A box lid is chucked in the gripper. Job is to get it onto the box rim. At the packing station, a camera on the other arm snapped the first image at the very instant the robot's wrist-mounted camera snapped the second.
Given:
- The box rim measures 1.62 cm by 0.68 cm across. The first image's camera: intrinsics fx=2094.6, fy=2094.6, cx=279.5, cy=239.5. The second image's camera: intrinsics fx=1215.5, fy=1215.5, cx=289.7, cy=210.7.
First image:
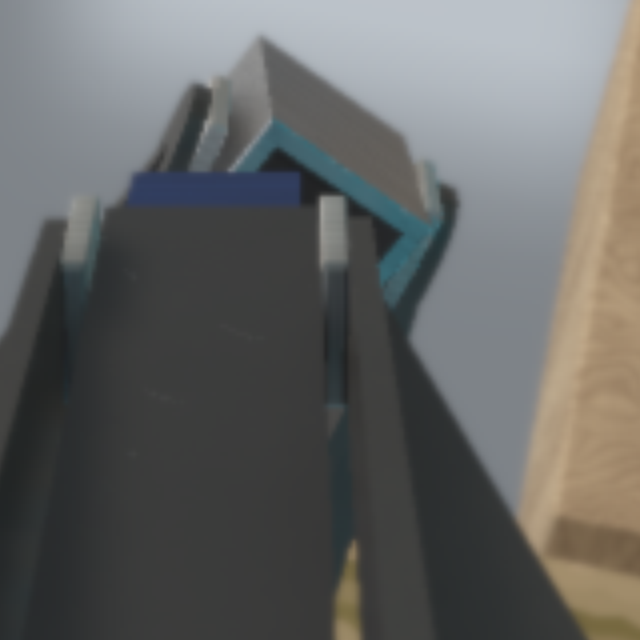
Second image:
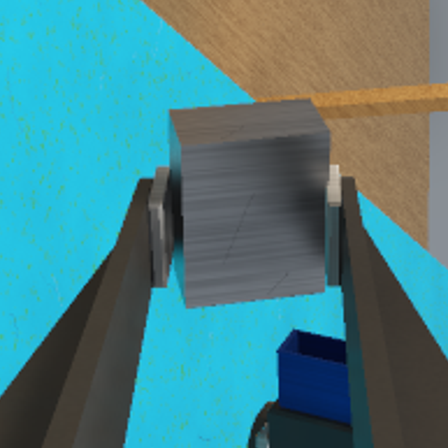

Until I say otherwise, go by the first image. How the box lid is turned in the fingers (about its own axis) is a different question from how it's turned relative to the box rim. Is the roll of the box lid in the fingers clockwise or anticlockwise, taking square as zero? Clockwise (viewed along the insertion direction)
Anticlockwise
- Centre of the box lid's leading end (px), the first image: (318, 217)
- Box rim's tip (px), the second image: (330, 349)
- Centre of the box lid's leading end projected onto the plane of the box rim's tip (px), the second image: (252, 362)
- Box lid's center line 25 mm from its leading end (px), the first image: (303, 131)
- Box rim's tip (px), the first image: (216, 204)

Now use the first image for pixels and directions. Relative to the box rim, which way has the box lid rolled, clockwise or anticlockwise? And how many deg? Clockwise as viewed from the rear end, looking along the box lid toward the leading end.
Anticlockwise, 37°

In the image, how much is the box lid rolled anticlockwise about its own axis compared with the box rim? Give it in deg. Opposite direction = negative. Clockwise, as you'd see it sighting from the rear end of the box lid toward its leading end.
+37
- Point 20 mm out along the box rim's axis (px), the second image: (327, 243)

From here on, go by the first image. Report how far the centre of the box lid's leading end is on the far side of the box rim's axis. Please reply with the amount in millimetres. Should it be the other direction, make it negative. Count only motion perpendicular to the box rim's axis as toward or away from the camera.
+8

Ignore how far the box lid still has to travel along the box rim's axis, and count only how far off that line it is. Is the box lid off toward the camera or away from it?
away
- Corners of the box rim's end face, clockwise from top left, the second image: (293, 328), (383, 348), (369, 371), (276, 350)
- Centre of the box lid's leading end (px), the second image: (247, 280)

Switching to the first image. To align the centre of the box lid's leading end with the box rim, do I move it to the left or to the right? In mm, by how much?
Left, 10 mm

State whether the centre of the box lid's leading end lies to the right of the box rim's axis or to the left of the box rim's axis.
Right

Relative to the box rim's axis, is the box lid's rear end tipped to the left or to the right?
Left
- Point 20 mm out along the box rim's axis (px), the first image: (221, 131)
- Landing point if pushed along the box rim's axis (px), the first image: (321, 279)
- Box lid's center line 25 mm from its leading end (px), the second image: (248, 135)
